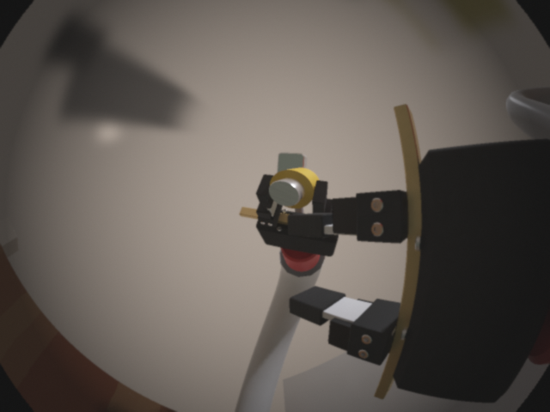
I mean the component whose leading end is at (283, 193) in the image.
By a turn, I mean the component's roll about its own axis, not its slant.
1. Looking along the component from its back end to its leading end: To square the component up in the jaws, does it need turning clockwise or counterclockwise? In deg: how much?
Clockwise, 15°
